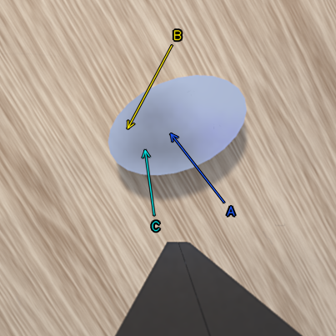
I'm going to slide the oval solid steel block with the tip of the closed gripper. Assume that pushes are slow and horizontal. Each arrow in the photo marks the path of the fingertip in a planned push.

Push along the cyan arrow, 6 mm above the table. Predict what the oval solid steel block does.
It slides, and turns clockwise by about 15° (seen from above).
